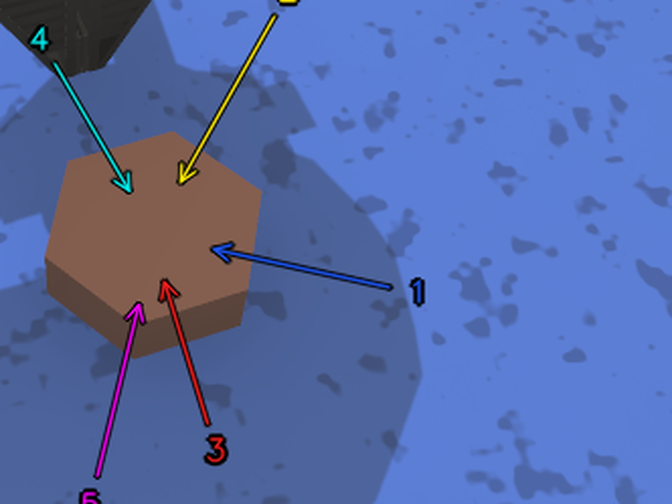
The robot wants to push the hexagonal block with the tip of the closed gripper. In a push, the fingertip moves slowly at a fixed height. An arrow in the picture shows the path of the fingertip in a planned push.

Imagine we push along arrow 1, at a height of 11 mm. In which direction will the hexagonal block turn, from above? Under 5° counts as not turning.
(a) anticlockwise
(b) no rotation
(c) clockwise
b

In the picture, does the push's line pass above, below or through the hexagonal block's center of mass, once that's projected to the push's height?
Through it

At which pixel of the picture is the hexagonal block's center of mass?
[153, 242]

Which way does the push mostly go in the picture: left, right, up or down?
left

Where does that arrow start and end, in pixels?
From [389, 287] to [214, 249]
